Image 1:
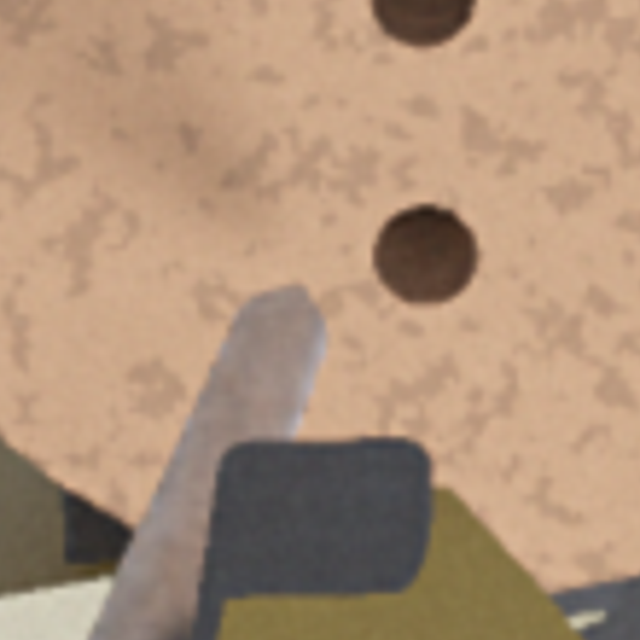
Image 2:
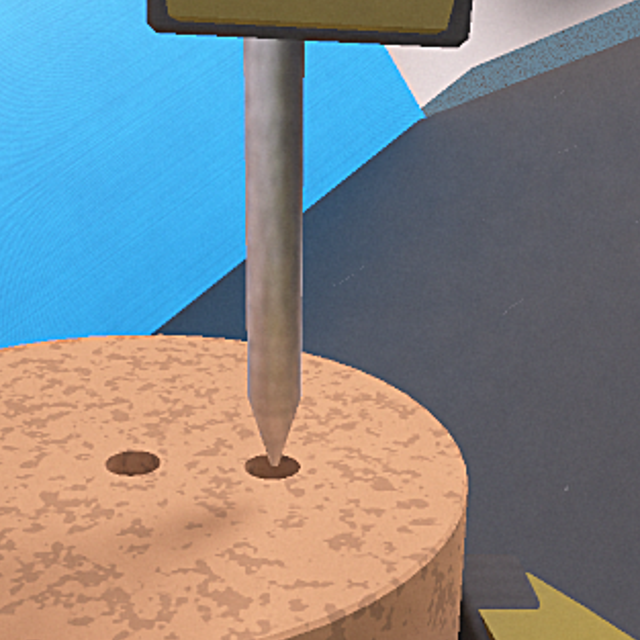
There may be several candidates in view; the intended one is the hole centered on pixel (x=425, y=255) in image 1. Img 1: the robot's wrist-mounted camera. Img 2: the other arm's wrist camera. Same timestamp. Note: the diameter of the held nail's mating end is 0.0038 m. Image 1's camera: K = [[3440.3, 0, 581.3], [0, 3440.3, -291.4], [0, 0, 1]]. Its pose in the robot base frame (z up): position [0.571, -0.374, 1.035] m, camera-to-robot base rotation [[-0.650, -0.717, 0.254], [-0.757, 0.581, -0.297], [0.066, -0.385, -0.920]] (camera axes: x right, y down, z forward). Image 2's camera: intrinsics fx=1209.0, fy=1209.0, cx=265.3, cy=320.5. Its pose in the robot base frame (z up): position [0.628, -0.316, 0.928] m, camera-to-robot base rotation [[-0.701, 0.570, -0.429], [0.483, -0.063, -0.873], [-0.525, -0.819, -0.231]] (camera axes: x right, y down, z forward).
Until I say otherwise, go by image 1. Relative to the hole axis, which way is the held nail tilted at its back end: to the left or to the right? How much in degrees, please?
5° left
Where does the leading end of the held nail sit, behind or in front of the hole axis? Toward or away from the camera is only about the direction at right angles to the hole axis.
behind
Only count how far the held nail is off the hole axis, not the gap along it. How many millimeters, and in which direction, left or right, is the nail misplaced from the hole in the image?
5.0 mm, left
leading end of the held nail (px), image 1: x=299, y=288
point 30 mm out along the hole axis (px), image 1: x=420, y=551
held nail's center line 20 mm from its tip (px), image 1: x=220, y=478
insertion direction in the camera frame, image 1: [-0.04, -0.16, 0.99]
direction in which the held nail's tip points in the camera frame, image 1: [0.05, -0.16, 0.99]
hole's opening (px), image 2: x=272, y=466
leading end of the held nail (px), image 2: x=274, y=464
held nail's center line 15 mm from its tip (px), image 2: x=274, y=274
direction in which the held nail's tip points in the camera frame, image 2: [0.00, 0.90, 0.43]
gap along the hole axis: 2.7 mm
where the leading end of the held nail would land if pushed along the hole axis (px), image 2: x=274, y=497
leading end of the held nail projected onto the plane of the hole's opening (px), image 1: x=301, y=266
